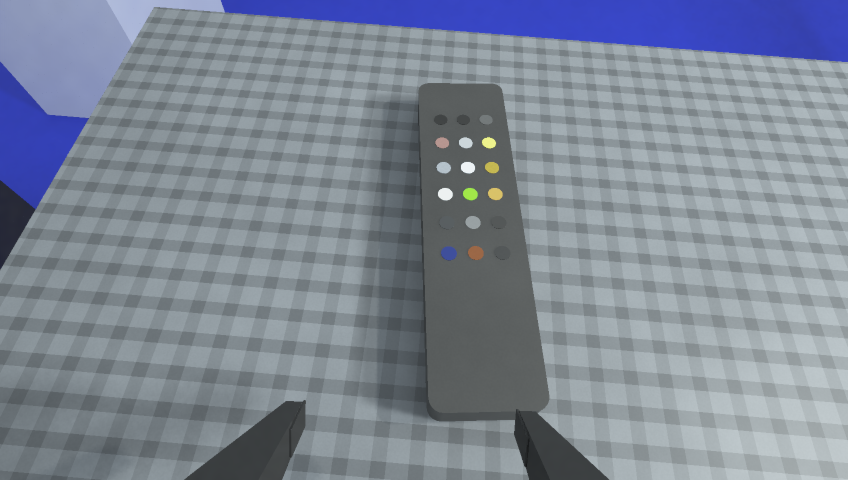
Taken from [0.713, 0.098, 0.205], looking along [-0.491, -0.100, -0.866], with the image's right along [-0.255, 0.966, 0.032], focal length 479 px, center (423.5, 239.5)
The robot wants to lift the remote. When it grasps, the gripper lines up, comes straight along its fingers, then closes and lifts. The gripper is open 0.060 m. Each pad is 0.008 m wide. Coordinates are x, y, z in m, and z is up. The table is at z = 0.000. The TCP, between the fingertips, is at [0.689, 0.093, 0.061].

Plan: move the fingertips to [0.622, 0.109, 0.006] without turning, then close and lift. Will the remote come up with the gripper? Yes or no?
Yes

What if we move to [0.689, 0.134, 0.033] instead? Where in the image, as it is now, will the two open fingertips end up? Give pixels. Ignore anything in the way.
[438, 462] and [620, 470]

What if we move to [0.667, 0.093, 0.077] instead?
[326, 320] and [538, 330]
